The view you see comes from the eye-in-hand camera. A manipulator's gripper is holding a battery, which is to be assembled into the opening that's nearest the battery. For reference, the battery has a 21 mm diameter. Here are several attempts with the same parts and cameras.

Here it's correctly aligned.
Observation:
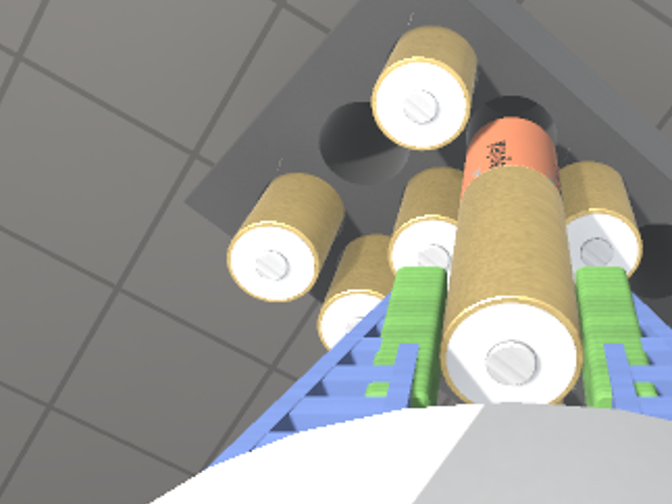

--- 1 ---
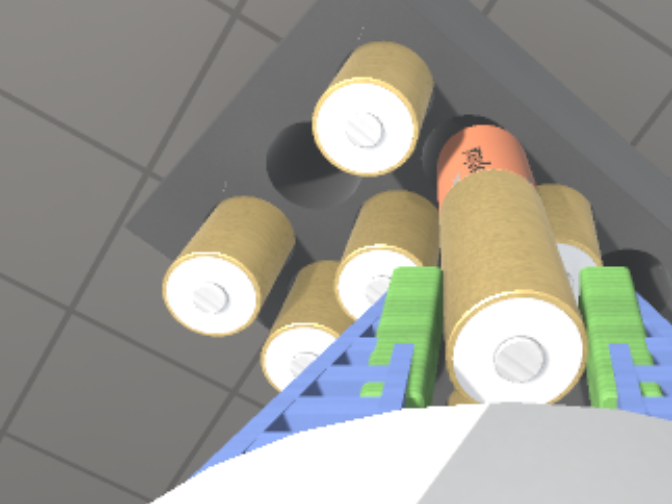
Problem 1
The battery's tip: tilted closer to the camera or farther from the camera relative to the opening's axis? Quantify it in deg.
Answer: Farther, 3°

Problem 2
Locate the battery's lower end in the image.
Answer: (482,166)

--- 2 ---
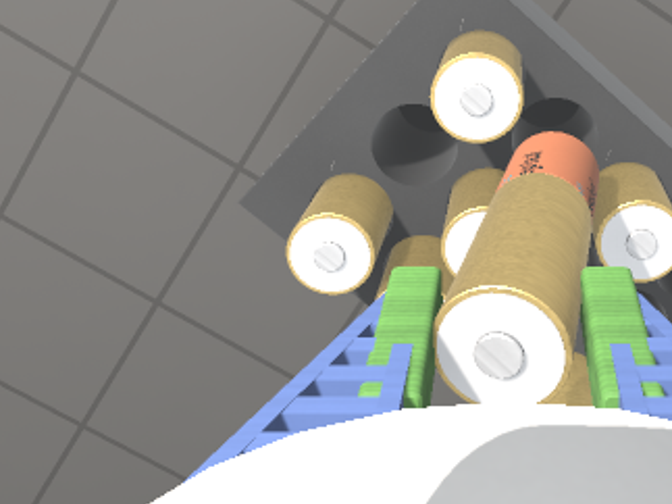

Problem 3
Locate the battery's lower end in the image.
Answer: (554,173)

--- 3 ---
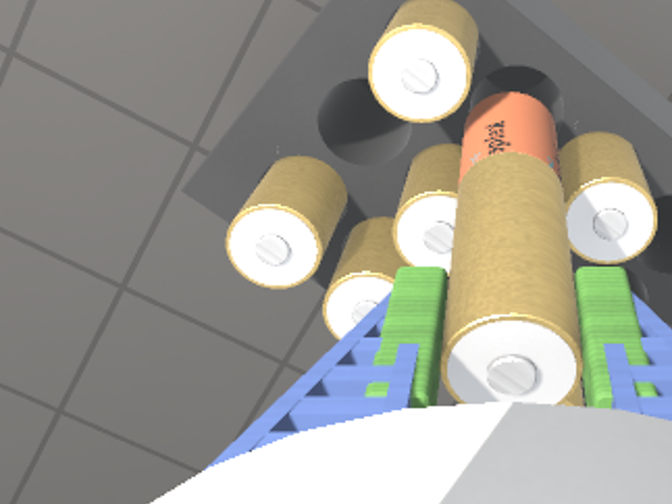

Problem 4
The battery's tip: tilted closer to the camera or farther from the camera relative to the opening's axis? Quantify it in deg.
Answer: Closer, 7°

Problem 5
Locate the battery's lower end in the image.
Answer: (509,132)
